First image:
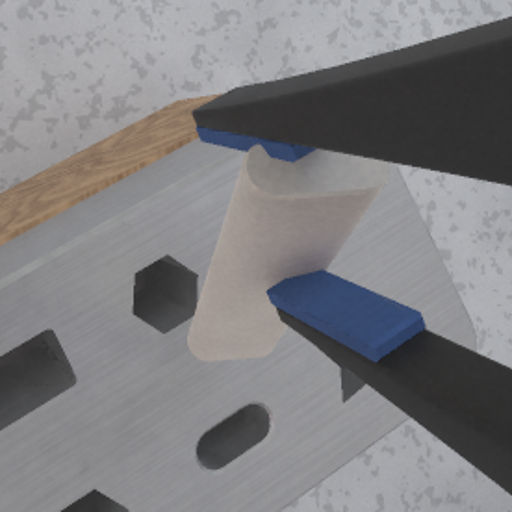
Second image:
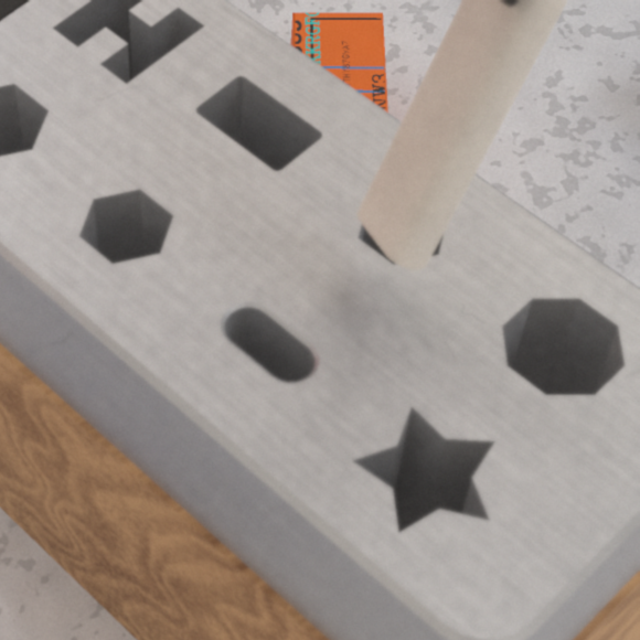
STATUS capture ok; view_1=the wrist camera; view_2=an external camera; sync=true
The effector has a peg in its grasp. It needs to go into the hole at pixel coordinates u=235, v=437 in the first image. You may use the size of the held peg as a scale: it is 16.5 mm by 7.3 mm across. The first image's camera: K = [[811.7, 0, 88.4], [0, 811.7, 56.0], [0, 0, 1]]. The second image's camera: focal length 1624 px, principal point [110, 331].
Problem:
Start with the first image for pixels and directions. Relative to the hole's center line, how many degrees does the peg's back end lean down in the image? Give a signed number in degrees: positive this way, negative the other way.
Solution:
-27.3
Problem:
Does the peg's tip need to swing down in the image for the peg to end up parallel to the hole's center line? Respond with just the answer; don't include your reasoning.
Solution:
no
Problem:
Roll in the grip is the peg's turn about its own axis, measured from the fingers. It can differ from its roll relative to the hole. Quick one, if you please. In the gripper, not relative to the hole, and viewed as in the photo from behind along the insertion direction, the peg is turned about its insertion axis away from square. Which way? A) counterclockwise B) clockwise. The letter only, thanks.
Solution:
B
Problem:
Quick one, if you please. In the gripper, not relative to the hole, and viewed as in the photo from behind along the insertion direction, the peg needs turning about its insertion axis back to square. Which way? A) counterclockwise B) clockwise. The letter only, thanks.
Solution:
A
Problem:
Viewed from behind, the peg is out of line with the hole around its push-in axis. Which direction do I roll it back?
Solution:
Counterclockwise
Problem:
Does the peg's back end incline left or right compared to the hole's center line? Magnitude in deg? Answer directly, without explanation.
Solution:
left, 13.9 deg
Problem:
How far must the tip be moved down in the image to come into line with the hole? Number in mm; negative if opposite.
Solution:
+21.6
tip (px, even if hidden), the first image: [231, 339]
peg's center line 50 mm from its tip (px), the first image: [277, 244]
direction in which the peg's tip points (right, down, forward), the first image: [0.02, 0.55, 0.83]
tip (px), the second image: [390, 240]
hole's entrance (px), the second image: [269, 341]
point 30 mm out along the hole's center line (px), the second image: [276, 227]
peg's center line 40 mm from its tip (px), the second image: [506, 15]
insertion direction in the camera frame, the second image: [0.05, 0.56, 0.83]
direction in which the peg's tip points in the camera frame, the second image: [-0.33, 0.79, 0.52]
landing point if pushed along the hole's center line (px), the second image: [383, 280]
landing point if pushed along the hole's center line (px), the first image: [208, 327]
